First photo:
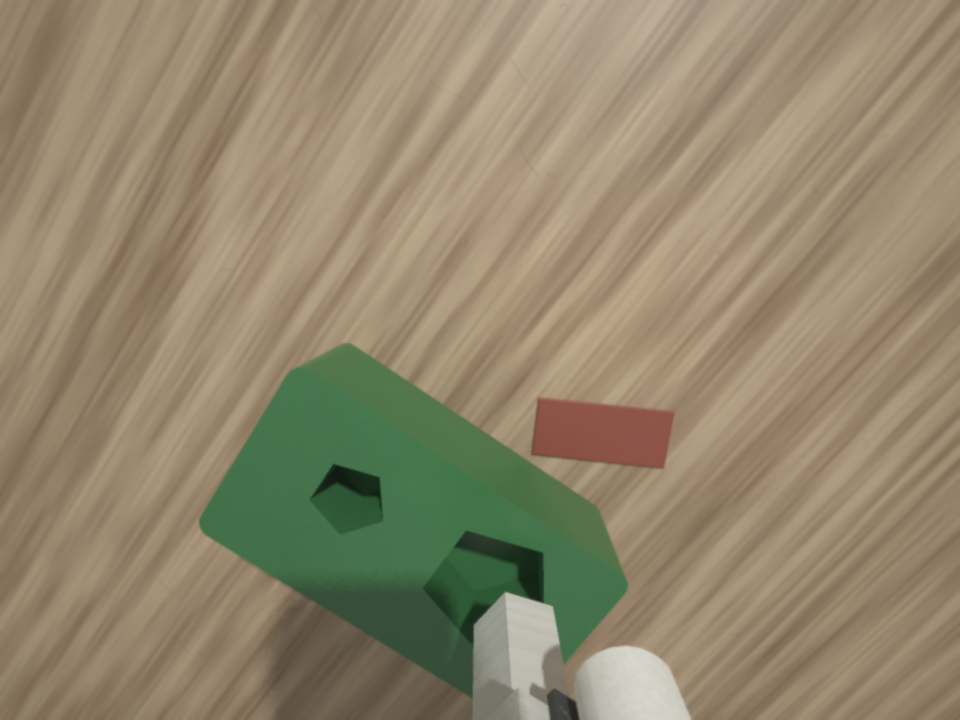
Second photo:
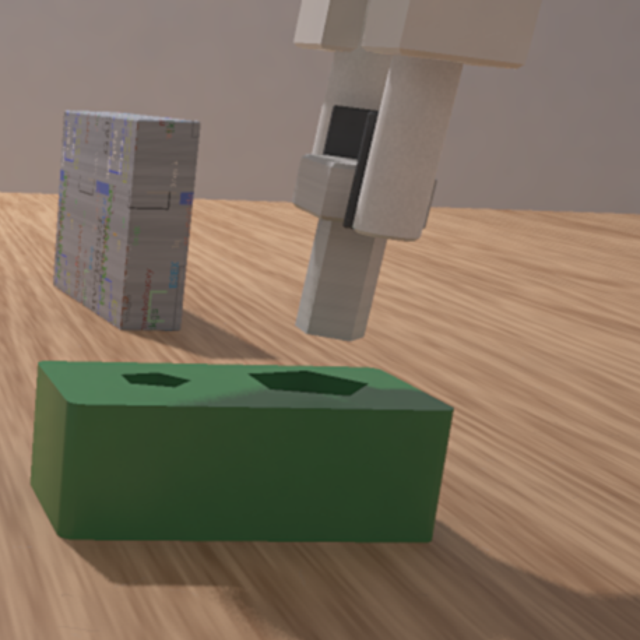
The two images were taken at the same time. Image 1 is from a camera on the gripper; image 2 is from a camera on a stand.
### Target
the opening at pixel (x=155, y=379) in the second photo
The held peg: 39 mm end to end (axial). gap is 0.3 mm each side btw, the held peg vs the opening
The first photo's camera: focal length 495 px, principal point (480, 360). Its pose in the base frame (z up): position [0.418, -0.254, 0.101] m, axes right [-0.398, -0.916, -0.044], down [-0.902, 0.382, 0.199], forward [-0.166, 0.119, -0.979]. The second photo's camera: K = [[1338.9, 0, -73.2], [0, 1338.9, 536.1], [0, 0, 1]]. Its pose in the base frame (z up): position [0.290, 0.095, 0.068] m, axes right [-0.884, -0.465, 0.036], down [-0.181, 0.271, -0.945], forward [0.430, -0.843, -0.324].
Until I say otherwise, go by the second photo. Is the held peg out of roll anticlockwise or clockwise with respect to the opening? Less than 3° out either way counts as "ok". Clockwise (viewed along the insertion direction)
clockwise
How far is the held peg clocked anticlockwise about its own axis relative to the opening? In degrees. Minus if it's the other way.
-4
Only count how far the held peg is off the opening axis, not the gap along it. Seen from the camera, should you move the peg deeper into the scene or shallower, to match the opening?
Shallower
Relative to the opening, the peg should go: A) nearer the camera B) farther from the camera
A
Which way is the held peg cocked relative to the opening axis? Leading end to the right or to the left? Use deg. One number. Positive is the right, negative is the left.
-5
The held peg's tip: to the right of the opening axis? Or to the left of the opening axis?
right
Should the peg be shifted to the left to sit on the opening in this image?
Yes
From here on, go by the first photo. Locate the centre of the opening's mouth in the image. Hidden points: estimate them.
(349, 499)
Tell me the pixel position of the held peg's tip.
(516, 626)
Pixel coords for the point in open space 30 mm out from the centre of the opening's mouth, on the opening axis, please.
(291, 590)
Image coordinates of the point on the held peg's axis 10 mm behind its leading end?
(520, 670)
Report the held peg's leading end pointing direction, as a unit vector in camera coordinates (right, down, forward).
[0.00, -0.28, 0.96]
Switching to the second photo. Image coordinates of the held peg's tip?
(329, 333)
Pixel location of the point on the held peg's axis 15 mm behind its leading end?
(343, 269)
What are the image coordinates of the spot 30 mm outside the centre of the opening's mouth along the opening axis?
(167, 249)
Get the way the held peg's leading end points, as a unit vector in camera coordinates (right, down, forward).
[-0.12, 0.93, 0.35]
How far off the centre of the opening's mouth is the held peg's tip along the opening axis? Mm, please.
11.2 mm
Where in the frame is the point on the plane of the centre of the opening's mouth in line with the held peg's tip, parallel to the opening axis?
(322, 379)
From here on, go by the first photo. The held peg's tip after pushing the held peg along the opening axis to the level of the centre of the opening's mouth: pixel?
(515, 589)
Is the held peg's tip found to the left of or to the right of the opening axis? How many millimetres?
40.0 mm right
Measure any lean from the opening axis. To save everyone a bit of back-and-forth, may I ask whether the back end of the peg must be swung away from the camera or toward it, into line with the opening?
Toward
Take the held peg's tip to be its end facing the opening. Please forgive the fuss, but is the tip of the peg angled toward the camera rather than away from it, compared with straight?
Yes
